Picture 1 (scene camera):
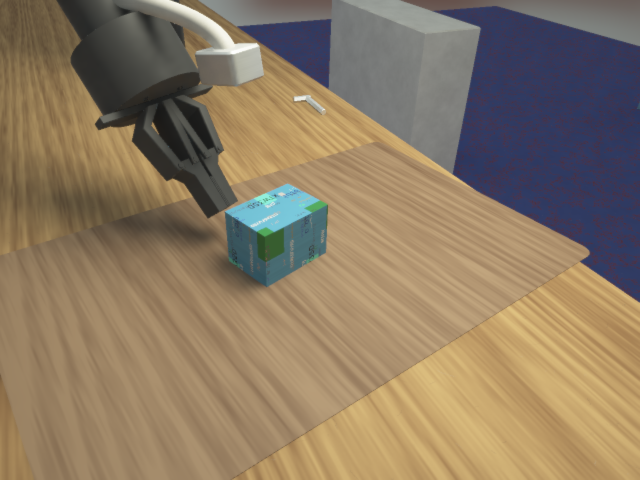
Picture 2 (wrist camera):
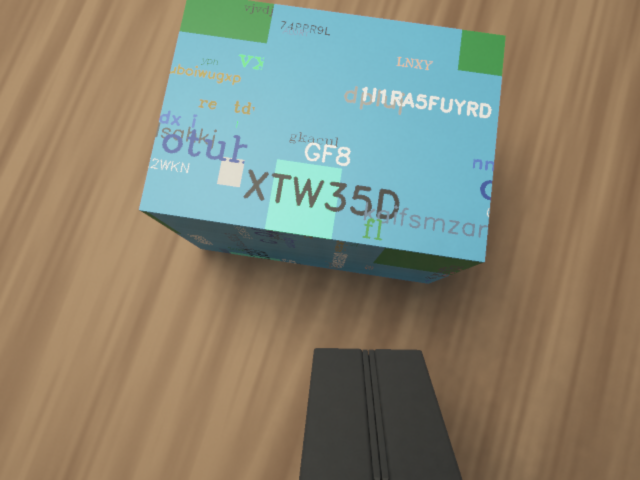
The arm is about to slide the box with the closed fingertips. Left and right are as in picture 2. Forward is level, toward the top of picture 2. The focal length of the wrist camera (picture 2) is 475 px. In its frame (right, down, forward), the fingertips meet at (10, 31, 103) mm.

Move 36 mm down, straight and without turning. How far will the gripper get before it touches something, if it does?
About 24 mm

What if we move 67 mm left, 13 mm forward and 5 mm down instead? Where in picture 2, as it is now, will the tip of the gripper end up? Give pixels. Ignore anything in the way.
(74, 322)
